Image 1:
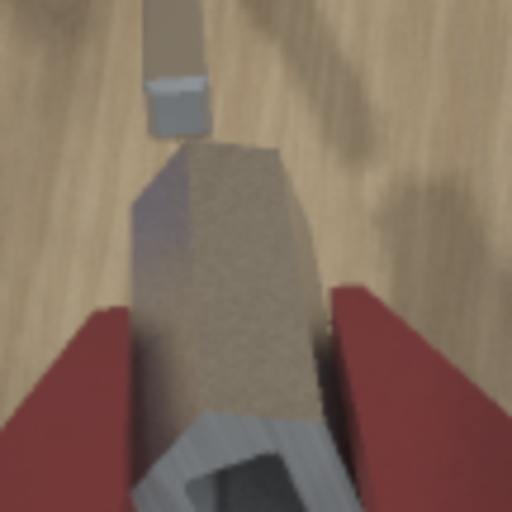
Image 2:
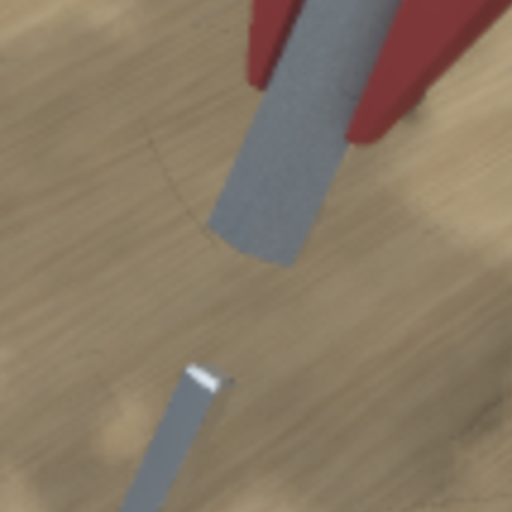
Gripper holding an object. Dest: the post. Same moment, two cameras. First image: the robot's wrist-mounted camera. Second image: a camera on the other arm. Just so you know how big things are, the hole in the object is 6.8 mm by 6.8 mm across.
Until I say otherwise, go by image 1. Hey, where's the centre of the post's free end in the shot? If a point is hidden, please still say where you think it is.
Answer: (178, 113)
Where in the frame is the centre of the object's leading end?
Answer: (220, 214)
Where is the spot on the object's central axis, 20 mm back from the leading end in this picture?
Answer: (232, 334)
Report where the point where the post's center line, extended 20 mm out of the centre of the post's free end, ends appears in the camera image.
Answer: (184, 211)
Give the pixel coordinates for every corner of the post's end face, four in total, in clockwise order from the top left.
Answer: (148, 90), (203, 85), (208, 136), (154, 141)
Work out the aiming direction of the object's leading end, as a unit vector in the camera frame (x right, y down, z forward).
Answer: [-0.08, -0.53, 0.85]
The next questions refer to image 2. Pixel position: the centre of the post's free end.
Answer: (213, 371)
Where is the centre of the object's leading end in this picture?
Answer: (254, 242)
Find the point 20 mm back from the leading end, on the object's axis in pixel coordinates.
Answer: (311, 118)
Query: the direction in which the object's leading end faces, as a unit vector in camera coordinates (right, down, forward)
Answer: [-0.39, 0.86, 0.33]
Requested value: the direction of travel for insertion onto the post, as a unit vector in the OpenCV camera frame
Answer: [-0.39, 0.86, 0.32]
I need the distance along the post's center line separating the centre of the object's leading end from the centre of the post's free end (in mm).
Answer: 19.9
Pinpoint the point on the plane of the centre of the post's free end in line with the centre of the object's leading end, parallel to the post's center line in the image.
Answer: (199, 360)
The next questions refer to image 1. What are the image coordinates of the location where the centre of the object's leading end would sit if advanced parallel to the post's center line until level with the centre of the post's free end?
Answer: (211, 117)
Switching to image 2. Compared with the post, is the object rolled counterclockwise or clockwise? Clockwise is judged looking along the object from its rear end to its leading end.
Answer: counterclockwise
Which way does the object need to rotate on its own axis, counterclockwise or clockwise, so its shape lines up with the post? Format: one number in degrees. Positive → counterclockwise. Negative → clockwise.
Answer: -17
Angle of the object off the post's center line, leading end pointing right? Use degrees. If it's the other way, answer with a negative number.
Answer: 0
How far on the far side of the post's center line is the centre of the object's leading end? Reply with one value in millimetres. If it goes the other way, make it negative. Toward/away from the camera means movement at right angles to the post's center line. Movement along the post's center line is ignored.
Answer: 1.9
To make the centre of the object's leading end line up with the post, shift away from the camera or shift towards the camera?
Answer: towards
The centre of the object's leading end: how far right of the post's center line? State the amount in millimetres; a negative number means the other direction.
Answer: -2.6
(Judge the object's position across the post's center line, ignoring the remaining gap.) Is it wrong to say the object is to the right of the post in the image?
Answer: Yes
